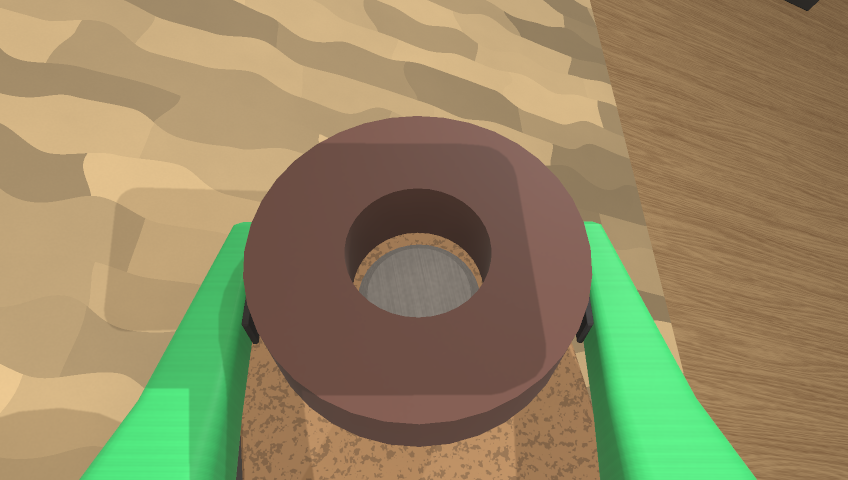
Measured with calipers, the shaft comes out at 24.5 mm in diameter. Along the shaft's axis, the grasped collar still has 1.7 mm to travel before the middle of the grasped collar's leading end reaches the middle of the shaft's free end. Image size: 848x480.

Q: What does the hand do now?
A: It's lined up and straight, so slide it straight on.
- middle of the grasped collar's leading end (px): (418, 289)
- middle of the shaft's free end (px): (419, 293)
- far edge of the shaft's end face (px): (419, 248)
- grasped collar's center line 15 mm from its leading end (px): (418, 251)
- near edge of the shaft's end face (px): (419, 342)
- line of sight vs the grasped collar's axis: 26°
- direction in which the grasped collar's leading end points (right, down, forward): [-0.01, 0.50, 0.87]
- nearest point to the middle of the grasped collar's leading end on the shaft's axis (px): (419, 289)
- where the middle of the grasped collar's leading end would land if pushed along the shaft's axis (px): (418, 292)
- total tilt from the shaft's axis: 0°
